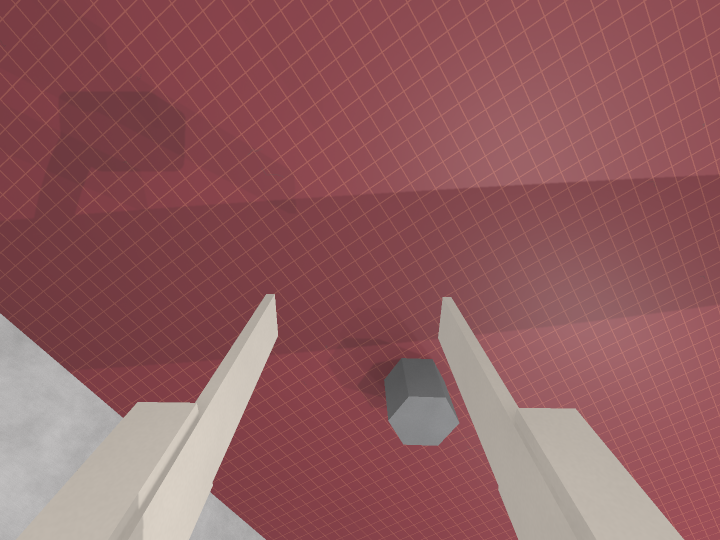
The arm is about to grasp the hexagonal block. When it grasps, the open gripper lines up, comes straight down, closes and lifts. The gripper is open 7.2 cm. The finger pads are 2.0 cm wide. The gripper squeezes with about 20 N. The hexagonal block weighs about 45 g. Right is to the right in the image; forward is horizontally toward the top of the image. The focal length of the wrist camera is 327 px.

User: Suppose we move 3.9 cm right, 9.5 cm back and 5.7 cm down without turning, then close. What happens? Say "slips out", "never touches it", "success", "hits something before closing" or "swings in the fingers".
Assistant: success
